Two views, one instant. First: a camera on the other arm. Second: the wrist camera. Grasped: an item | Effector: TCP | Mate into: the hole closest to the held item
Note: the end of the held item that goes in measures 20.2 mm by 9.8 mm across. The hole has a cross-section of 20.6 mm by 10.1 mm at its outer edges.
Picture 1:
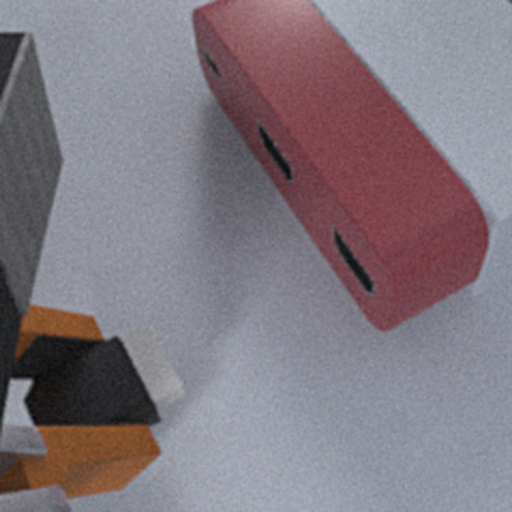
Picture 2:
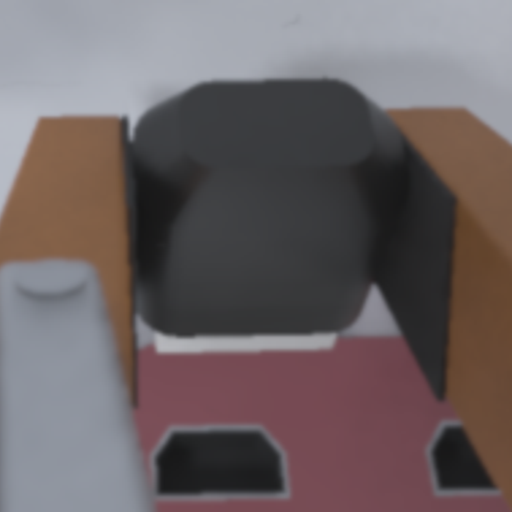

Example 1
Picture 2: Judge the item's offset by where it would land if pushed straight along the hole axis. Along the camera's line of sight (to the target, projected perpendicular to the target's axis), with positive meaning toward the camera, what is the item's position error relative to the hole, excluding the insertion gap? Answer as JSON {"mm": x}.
{"mm": 1}

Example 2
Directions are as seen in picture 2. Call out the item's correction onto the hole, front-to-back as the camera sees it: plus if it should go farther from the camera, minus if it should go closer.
+1 mm

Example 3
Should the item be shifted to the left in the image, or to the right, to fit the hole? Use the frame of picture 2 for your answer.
It should be shifted to the right.

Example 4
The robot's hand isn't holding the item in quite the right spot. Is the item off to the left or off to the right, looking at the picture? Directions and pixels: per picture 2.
It's off to the left.
